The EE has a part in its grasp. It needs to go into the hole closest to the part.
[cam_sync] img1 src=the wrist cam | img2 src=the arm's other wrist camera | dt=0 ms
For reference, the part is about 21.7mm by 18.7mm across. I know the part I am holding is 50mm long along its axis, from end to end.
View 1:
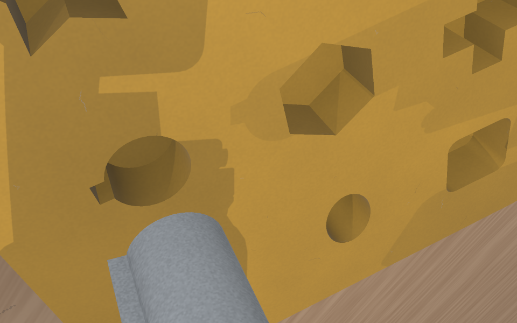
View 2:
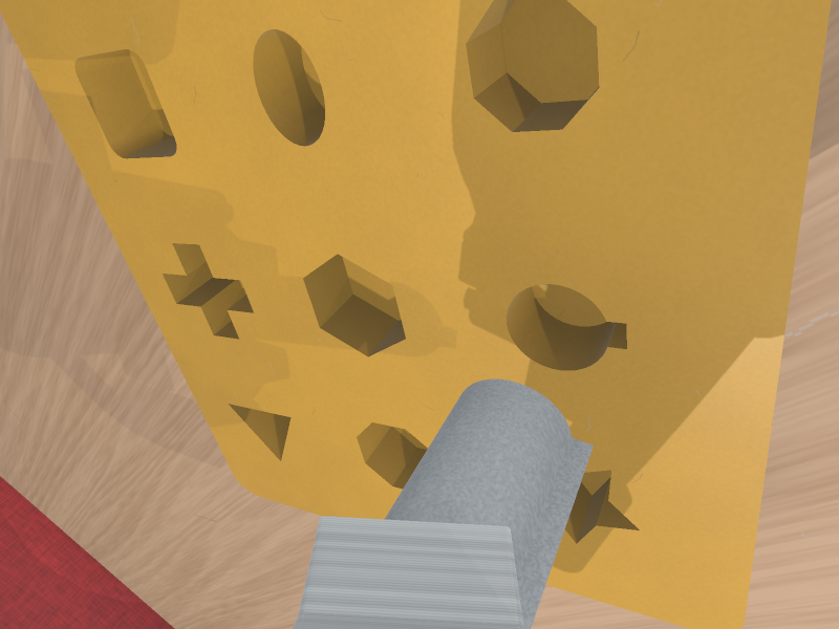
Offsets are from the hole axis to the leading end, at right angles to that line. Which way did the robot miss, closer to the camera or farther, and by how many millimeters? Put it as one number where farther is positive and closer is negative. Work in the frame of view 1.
-0.9 mm
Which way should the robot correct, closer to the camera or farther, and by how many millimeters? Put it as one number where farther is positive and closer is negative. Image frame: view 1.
+0.9 mm
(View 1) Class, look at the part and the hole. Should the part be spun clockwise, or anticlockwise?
anticlockwise
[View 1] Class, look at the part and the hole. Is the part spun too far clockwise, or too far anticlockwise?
clockwise
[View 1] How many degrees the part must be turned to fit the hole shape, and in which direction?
15° counterclockwise
